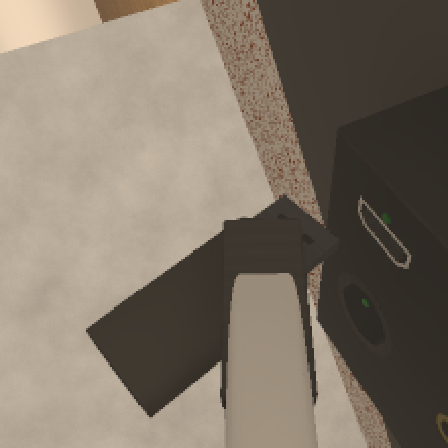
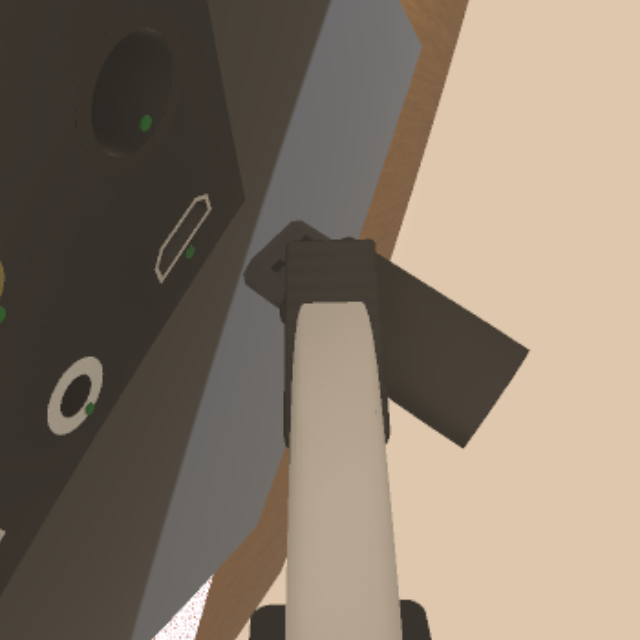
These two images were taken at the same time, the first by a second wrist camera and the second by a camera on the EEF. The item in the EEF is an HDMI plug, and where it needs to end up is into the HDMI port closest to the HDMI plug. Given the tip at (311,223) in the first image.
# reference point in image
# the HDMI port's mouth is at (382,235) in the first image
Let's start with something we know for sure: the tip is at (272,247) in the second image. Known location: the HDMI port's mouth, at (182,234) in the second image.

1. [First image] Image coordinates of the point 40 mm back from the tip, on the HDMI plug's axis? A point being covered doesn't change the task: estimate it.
(130,361)
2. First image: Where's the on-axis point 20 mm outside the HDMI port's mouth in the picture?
(291,277)
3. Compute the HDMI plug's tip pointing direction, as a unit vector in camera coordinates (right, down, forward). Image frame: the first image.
[0.75, -0.53, 0.39]
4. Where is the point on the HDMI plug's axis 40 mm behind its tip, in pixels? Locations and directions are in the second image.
(483,389)
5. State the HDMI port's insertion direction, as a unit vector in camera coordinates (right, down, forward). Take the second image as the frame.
[-0.90, -0.33, 0.28]
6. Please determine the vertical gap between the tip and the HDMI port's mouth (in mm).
12.4 mm
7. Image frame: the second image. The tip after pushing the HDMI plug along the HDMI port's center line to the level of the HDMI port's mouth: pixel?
(206,222)
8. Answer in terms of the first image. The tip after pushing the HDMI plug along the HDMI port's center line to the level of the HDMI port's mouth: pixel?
(367,198)
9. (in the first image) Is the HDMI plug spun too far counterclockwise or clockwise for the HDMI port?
Clockwise
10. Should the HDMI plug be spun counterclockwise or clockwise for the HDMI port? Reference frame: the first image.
Counterclockwise
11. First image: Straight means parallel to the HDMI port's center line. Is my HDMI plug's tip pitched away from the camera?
Yes.
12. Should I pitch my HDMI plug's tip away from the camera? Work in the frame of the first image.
No.
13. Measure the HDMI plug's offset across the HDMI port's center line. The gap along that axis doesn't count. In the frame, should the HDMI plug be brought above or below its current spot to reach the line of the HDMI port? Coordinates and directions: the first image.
Below
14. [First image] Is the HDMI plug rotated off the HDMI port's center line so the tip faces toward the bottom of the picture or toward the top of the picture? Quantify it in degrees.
Up, 13 degrees
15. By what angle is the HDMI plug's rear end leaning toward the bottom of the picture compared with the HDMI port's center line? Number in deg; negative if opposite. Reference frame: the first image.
13
